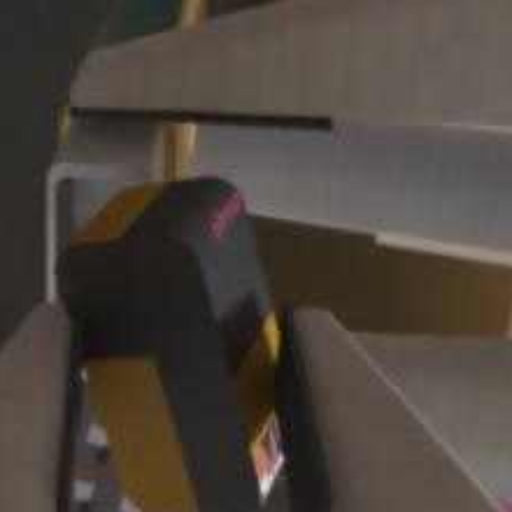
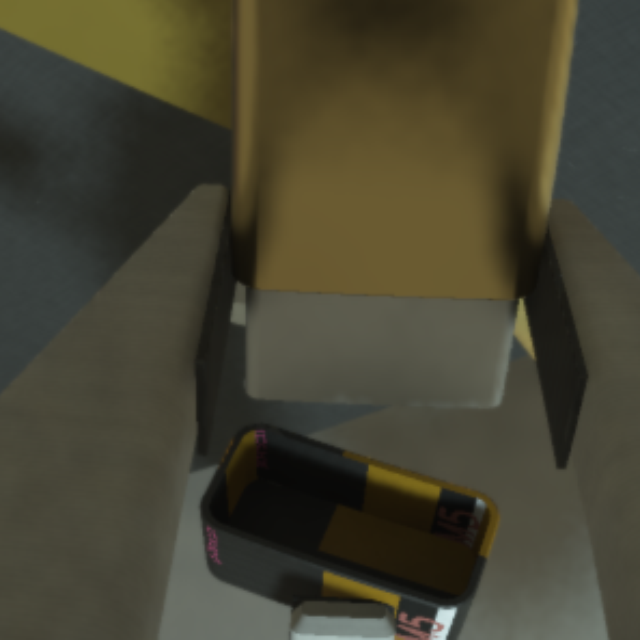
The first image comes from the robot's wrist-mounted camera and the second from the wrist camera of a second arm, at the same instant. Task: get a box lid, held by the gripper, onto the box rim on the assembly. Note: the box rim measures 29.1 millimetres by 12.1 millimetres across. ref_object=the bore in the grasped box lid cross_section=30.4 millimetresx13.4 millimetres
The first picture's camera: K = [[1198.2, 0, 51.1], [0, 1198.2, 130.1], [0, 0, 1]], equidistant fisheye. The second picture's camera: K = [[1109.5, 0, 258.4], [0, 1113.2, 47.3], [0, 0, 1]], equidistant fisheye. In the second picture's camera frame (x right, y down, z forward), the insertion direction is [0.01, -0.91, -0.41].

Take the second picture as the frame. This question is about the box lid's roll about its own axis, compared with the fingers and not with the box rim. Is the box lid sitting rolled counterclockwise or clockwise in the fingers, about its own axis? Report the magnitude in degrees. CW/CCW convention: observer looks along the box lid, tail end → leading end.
counterclockwise, 18°
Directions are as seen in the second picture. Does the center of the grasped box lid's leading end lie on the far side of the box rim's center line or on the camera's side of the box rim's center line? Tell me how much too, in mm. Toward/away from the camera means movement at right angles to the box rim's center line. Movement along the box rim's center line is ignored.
camera's side, 13 mm
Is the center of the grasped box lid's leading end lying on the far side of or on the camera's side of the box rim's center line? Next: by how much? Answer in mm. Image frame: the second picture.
camera's side, 13 mm
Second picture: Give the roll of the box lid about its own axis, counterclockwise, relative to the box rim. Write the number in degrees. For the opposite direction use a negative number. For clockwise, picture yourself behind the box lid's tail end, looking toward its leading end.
18
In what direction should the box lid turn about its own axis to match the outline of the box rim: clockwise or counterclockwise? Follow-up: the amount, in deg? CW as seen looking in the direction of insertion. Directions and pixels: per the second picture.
clockwise, 18°
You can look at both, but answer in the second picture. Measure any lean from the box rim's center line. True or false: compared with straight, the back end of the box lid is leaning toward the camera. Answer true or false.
false
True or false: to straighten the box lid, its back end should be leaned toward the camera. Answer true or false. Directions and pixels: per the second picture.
true
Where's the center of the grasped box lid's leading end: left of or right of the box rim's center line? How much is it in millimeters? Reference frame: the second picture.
left, 1 mm
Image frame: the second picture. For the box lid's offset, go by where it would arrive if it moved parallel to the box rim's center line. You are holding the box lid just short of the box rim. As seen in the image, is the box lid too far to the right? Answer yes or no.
No
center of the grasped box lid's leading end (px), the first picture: (206, 317)
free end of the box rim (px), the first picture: (98, 278)
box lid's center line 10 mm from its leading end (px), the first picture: (176, 363)
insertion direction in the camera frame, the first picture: [0.16, -0.37, 0.92]
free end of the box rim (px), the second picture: (373, 370)
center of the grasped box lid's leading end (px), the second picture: (350, 512)
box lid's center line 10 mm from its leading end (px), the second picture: (346, 549)
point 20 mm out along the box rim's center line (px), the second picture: (362, 488)
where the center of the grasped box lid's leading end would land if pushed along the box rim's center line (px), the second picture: (356, 448)
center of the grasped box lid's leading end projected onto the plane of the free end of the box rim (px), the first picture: (211, 272)
